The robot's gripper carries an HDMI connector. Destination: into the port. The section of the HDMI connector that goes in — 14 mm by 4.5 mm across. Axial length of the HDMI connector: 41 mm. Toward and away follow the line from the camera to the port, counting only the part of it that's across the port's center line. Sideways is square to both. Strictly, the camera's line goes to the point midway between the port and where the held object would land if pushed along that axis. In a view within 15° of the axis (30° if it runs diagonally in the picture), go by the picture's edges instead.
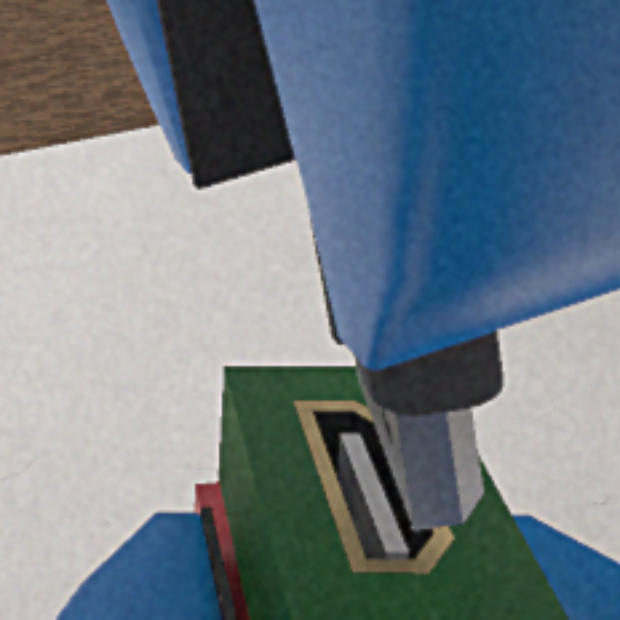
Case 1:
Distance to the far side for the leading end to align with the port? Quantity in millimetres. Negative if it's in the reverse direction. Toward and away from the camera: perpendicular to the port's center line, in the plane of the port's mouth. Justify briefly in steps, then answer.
Leading end at [421, 447], port at [373, 478]
Gap along the axis ≈ 5.1 mm
Pushed straight in, it lands at [413, 516]
Its miss has a component of 27.8 px to the near side
Scale that way ≈ 10.19 px/mm
Offset = 27.8 / 10.19 = 2.7 mm
=> 2.7
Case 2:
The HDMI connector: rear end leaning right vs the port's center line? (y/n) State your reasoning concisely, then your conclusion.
Leading end at [421, 447]
10 mm back along its center line: [399, 305]
If it were straight, that would be at [436, 303]
The difference has a component of 37.3 px left
At about 18.01 px/mm, that's 37.3 / 18.01 = 2.1 mm
Its rear end leans asin(2.1 / 10) = 12° that way, so its leading end points right
=> No
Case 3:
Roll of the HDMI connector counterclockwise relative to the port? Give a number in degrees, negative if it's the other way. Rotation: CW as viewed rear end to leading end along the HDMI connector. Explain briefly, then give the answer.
Across its leading end, its midline runs from [384, 452] to [458, 441]
Matched to the port, that would run from [384, 453] to [457, 440]
So it's rolled about 2° clockwise
=> -2
